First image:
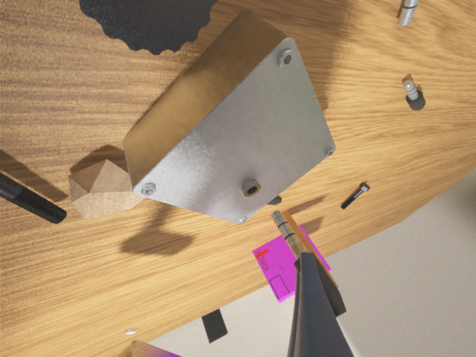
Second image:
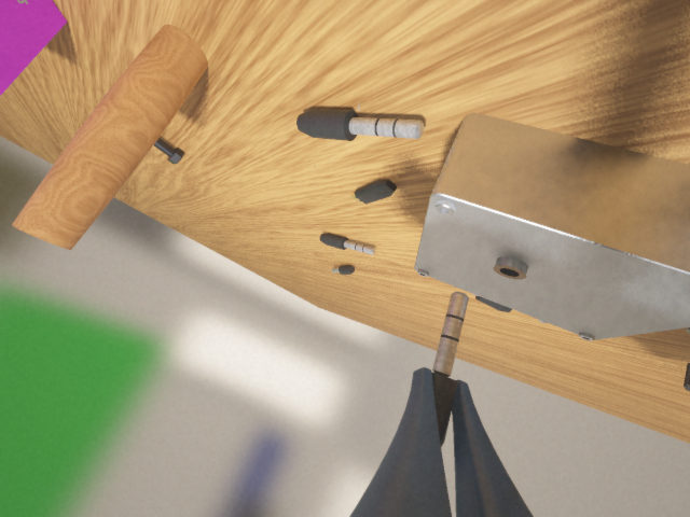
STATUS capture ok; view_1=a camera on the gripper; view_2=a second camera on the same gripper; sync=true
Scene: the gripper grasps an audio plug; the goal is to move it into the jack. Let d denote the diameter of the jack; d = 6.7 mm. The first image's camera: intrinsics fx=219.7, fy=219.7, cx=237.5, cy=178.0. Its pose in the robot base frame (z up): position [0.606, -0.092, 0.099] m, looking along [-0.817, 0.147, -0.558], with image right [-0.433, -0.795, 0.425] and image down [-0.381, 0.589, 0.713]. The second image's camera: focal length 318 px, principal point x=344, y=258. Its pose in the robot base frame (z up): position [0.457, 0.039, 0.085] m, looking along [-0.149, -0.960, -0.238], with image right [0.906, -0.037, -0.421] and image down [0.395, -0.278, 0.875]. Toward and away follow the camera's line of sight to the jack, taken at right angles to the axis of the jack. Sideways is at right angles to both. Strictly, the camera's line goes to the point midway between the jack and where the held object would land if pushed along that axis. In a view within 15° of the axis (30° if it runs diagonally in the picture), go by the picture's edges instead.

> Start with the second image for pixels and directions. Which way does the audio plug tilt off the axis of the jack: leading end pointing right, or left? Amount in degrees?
Left, 6°

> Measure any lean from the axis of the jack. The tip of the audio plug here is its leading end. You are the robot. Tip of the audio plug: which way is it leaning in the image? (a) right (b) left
b

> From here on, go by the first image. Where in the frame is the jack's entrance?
x=252, y=190

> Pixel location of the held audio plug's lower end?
x=275, y=213

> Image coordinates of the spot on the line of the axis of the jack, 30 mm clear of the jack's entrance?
x=279, y=234

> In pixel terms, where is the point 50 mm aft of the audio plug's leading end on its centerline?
x=329, y=300

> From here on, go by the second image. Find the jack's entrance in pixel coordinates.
x=509, y=272

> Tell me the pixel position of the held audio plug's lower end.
x=460, y=293

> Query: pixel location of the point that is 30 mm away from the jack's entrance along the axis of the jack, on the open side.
x=483, y=349

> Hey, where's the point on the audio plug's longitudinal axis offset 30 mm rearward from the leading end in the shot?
x=440, y=375

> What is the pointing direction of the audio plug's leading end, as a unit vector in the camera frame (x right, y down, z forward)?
[0.32, -0.91, 0.26]

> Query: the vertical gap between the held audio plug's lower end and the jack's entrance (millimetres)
14.1 mm

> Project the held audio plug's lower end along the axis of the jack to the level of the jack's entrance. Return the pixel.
x=473, y=260

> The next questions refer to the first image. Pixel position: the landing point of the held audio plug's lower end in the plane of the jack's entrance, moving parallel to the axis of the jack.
x=263, y=194

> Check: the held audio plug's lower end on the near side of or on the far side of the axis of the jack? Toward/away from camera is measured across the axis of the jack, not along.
Far side
